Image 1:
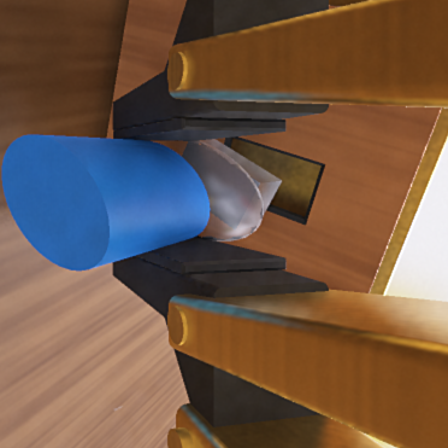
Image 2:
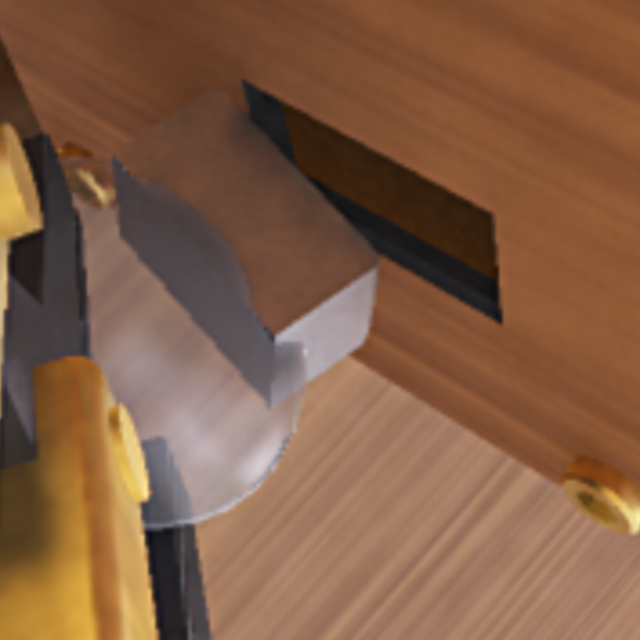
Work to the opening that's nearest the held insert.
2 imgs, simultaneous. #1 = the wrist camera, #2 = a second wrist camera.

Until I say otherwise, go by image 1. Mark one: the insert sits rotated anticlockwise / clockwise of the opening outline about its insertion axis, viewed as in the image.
clockwise
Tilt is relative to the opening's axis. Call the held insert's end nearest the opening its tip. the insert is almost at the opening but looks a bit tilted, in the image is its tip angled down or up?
its tip is angled down.
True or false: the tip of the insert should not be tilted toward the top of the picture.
False
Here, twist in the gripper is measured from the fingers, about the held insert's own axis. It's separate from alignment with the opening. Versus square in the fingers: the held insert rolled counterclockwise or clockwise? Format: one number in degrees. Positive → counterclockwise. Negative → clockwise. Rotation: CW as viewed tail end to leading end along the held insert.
-30
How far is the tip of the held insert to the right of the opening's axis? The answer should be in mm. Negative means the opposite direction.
-4.8
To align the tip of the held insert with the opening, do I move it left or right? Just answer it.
Right
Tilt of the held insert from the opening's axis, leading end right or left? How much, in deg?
Right, 10°
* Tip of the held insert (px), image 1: (236, 180)
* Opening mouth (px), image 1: (265, 178)
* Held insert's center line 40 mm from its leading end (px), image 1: (98, 194)
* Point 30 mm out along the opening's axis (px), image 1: (199, 221)
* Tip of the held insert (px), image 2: (296, 211)
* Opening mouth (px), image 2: (372, 202)
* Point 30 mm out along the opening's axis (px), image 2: (72, 540)
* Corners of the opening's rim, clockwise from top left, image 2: (252, 90), (483, 215), (492, 313), (278, 191)
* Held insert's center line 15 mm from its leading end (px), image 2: (117, 332)
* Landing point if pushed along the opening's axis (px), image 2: (320, 184)
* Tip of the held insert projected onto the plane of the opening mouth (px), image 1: (241, 177)
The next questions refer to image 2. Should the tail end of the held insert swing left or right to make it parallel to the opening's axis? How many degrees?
Right, 13°
